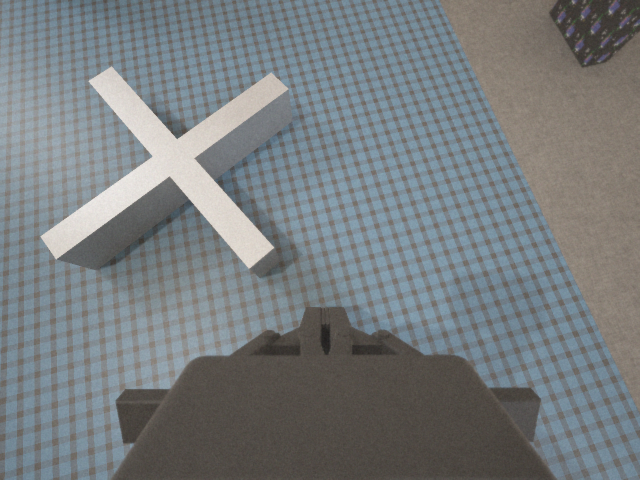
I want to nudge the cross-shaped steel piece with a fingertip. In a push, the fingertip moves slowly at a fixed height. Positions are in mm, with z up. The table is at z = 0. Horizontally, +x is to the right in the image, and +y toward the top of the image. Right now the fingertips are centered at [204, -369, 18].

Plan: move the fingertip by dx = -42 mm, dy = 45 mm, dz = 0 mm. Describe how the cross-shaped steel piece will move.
It slides along with almost no turn.
